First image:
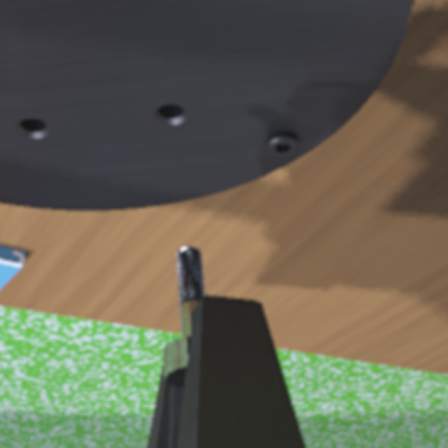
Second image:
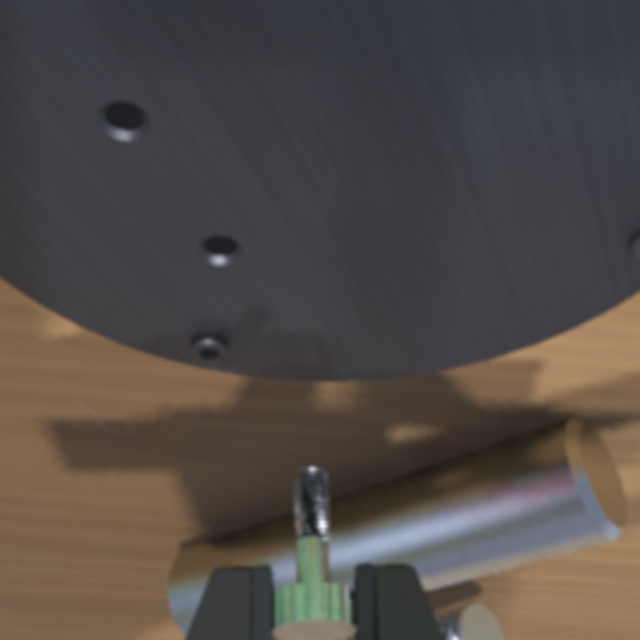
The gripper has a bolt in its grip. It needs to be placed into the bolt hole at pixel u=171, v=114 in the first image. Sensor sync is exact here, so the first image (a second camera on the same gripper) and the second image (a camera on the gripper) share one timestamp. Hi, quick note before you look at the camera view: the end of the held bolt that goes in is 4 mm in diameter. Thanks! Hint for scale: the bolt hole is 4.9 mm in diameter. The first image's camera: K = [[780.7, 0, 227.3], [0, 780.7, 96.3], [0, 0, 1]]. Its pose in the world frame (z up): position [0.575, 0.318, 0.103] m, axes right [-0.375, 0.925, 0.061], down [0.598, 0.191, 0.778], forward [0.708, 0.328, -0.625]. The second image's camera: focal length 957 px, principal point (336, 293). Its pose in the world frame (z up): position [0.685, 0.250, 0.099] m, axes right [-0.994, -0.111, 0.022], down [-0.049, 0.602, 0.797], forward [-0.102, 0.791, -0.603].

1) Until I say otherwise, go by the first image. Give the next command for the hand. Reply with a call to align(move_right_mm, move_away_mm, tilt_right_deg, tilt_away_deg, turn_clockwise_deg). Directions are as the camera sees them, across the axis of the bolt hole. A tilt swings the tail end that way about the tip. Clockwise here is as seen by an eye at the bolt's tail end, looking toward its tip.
align(-2.4, 12.8, -2, 0, 0)
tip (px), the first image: (188, 252)
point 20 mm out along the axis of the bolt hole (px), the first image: (172, 204)
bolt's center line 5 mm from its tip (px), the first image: (191, 282)
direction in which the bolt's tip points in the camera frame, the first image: [-0.10, -0.77, 0.62]
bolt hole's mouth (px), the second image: (220, 250)
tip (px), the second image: (311, 473)
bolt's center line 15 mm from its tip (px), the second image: (313, 597)
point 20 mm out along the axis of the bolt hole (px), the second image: (212, 366)
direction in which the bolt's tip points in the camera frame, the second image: [-0.04, -0.82, 0.57]
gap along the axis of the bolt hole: 36 mm
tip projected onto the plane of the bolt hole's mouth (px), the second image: (309, 245)
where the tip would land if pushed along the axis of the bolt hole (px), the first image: (182, 71)
